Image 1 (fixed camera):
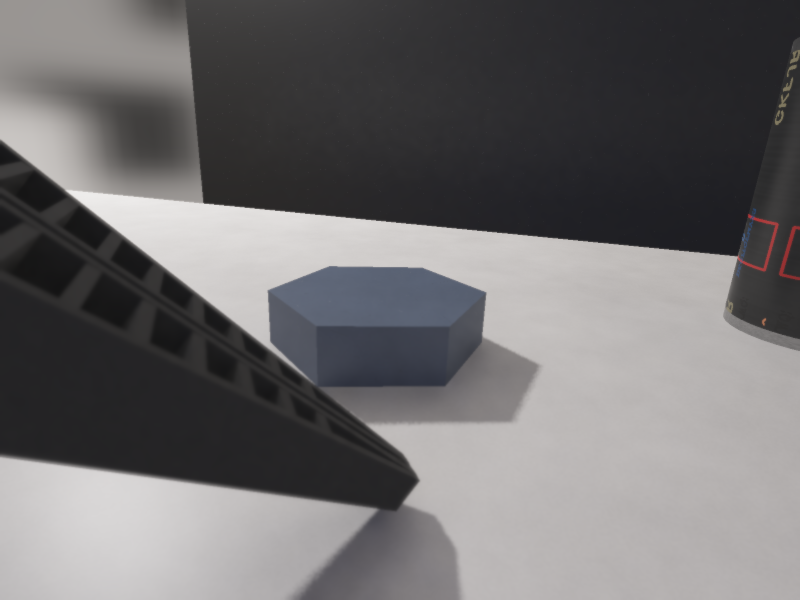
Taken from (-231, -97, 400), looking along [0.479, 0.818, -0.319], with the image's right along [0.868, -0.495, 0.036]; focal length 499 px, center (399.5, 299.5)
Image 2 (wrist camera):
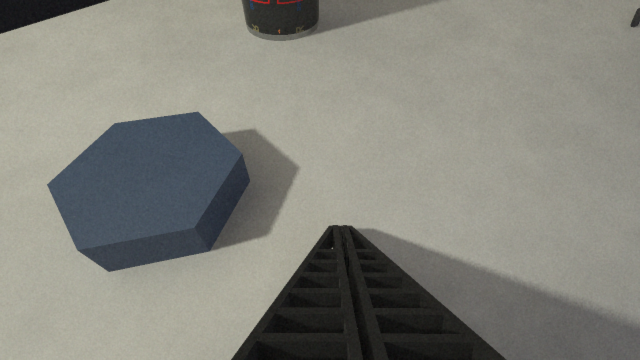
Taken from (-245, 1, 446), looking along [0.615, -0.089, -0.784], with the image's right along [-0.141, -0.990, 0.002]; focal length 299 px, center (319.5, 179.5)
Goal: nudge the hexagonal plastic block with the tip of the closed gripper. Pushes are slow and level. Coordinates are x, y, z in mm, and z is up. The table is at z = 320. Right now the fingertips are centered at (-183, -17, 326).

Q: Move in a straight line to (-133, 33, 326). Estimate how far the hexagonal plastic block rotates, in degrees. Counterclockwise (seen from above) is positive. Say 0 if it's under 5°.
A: 7

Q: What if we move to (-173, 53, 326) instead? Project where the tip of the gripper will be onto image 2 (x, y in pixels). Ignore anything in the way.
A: (181, 234)
